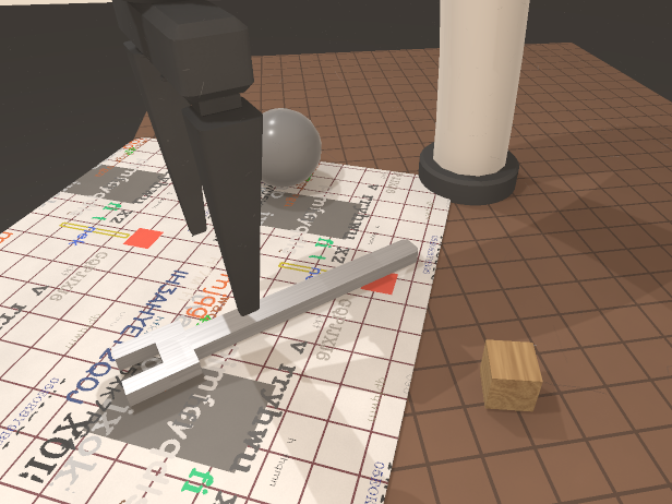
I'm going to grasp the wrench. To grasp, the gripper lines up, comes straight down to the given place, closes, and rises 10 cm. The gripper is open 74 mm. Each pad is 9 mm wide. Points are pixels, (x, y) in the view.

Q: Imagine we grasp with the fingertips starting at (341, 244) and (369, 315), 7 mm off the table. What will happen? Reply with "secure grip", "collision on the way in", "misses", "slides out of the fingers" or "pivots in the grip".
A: pivots in the grip
